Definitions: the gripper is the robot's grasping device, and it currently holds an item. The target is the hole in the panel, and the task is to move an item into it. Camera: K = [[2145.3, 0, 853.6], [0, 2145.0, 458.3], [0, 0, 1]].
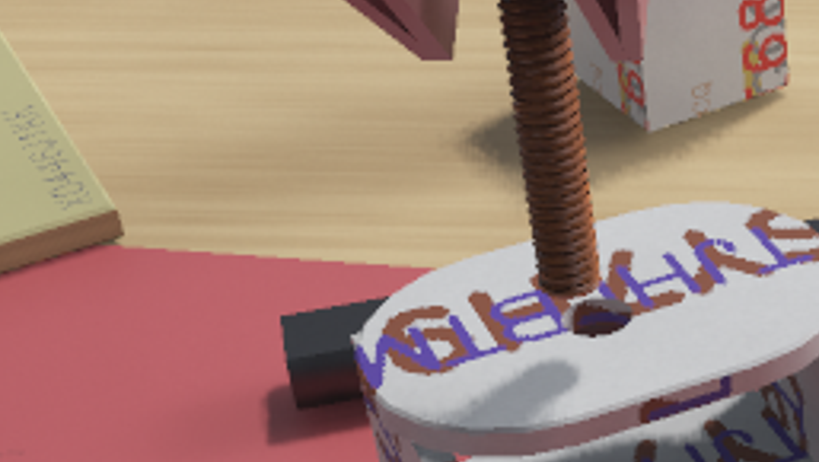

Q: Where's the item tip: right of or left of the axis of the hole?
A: Left
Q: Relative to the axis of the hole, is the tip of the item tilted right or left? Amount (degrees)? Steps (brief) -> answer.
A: Tip at (570, 284)
20 mm back along its center line: (543, 85)
If it were straight, that would be at (542, 90)
The difference has a component of 1.5 px right
At about 11.55 px/mm, that's 1.5 / 11.55 = 0.1 mm
Its rear end leans asin(0.1 / 20) = 0° that way
Answer: 0 deg
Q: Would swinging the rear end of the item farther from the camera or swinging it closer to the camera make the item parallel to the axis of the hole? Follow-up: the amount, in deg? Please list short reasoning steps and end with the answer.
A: Tip at (570, 284)
20 mm back along its center line: (543, 85)
If it were straight, that would be at (542, 90)
The difference has a component of 5.6 px farther from the camera
At about 5.26 px/mm, that's 5.6 / 5.26 = 1.1 mm
Its rear end leans asin(1.1 / 20) = 3° that way, so its tip points closer to the camera
Answer: 3 deg closer
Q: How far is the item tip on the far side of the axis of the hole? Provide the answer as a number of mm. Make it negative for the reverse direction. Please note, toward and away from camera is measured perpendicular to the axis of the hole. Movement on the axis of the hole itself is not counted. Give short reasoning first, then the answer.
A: Tip at (570, 284), hole at (597, 317)
Gap along the axis ≈ 8.0 mm
Pushed straight in, it lands at (581, 355)
Its miss has a component of 36.4 px closer to the camera
Scale that way ≈ 5.74 px/mm
Offset = 36.4 / 5.74 = 6.3 mm
Answer: -6.3
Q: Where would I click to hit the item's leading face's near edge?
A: (572, 300)
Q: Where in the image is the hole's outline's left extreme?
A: (561, 321)
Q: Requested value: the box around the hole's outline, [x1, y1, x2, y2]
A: [561, 297, 633, 336]
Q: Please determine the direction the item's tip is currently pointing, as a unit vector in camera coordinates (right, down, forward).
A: [0.05, 0.83, 0.56]
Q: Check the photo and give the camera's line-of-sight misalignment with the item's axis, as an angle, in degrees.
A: 61
